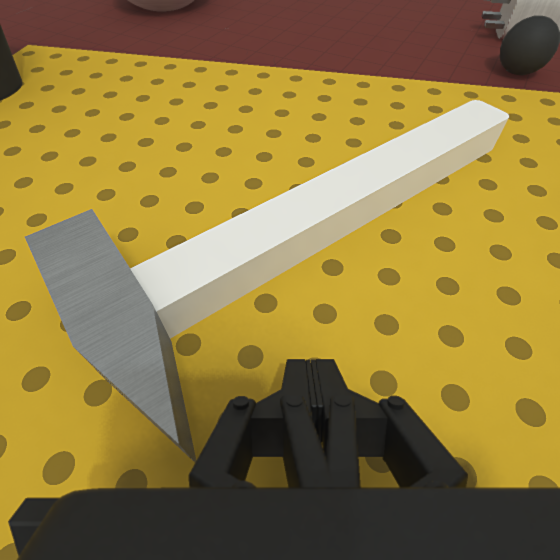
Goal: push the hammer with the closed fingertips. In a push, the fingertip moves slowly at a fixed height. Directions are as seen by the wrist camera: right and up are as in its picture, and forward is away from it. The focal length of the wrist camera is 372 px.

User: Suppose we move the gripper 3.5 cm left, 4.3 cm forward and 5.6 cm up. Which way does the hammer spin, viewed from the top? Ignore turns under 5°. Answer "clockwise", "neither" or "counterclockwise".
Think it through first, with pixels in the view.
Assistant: The push goes from [310, 375] to [228, 235].
In the view, it goes mostly up.
The center of mass is at [147, 293]. Projected to the push's height, it's at [151, 300].
The push's line passes right of the center of mass.
Pushing up, right of the center of mass, turns it counterclockwise.
Answer: counterclockwise
